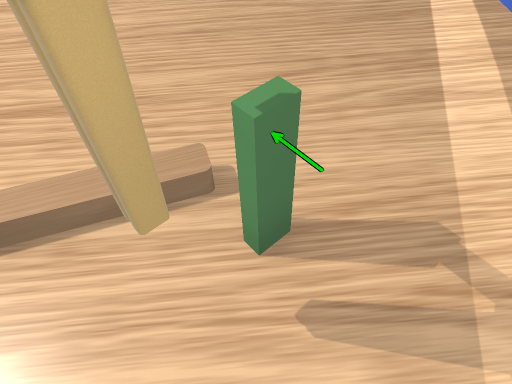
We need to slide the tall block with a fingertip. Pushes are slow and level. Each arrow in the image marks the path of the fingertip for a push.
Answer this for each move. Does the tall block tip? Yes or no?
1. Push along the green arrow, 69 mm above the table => Yes
